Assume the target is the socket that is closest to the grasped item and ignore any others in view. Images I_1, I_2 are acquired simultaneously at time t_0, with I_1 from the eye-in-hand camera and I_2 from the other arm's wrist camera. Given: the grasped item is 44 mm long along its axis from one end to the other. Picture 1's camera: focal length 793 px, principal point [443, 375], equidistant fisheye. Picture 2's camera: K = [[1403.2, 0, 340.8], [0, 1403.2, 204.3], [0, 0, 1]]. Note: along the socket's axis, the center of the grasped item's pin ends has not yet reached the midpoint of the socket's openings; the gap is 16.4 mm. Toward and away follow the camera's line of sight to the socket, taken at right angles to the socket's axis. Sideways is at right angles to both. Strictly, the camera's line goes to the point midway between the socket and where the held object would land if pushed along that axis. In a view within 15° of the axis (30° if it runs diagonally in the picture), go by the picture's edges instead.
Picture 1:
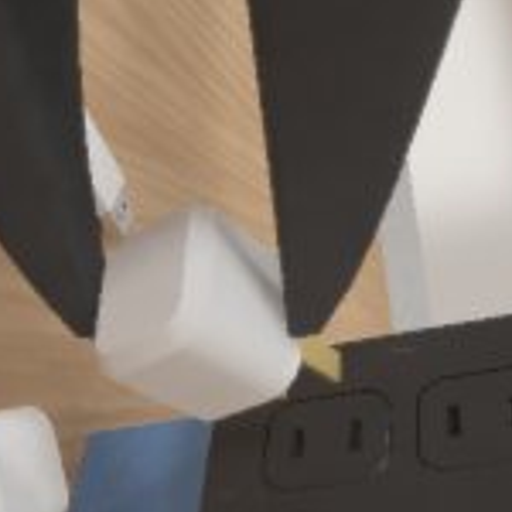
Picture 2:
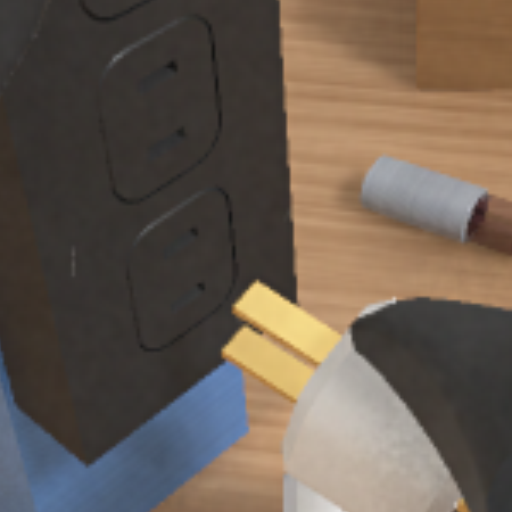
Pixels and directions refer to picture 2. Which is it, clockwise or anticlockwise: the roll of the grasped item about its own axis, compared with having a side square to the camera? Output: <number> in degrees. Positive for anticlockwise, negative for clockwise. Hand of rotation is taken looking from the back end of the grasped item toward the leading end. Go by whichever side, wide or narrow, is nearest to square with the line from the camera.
-32
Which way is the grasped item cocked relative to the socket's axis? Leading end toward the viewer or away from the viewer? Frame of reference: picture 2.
Toward
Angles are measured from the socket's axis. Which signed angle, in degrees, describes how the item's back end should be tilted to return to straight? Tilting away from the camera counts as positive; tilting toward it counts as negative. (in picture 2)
-20°
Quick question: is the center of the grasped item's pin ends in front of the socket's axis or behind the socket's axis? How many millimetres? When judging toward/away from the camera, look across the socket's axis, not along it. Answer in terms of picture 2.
In front, 4.0 mm
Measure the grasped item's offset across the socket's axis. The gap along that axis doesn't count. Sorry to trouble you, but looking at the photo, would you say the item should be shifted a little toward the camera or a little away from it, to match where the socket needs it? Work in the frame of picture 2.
away
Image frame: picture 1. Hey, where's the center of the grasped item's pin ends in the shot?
[310, 378]
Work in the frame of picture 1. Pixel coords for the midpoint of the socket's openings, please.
[325, 439]
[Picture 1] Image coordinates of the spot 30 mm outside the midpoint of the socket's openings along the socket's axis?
[268, 351]
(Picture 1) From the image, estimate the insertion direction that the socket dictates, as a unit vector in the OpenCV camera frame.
[0.23, 0.59, 0.78]
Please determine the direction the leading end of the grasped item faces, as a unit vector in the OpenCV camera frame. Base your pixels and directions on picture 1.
[0.48, 0.34, 0.81]
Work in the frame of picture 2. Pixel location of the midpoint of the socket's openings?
[184, 271]
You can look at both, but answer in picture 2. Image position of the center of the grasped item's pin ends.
[236, 317]
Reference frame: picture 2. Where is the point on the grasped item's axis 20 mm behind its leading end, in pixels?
[342, 386]
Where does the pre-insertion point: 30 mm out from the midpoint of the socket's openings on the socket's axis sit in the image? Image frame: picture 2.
[313, 361]
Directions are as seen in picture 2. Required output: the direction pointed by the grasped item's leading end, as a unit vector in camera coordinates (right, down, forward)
[-0.83, -0.52, 0.20]
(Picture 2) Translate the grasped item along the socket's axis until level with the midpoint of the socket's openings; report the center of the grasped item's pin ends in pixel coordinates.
[167, 269]
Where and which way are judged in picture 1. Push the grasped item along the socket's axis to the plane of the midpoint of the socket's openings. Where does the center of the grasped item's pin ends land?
[338, 424]
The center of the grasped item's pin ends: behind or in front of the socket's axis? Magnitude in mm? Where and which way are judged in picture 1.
Behind, 1.5 mm
